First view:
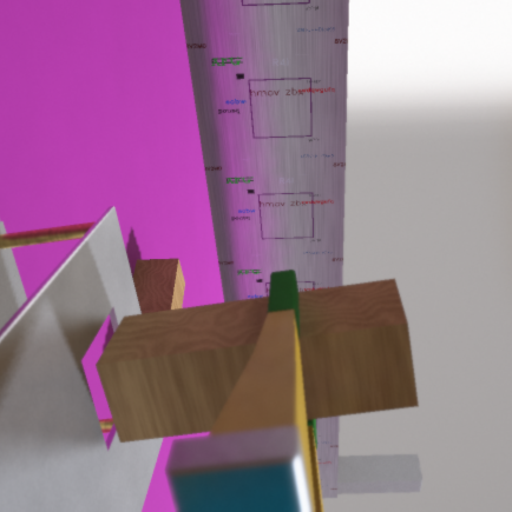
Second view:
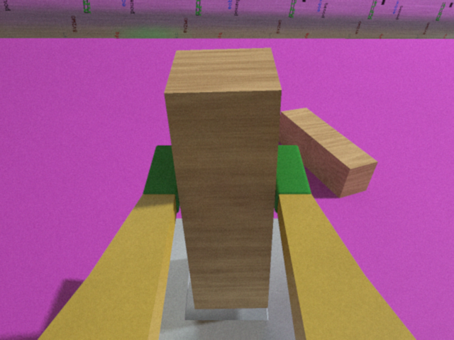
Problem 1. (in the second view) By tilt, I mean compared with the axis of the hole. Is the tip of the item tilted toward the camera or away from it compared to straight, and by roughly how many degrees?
Away from the camera, 2°
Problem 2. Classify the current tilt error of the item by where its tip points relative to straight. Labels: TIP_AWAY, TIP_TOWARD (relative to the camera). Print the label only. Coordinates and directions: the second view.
TIP_AWAY
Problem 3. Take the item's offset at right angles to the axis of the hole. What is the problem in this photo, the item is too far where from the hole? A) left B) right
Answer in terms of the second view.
B
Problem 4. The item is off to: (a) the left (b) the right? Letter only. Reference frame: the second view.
b
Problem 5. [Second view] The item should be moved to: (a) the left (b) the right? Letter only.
a
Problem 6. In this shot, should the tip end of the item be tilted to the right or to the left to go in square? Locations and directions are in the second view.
It should be tilted to the left.
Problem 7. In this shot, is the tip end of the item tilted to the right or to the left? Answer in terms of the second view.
It's tilted to the right.
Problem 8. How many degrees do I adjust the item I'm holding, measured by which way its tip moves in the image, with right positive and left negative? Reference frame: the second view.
-2°
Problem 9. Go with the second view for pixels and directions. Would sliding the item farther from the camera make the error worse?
Yes
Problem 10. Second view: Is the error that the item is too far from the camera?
Yes
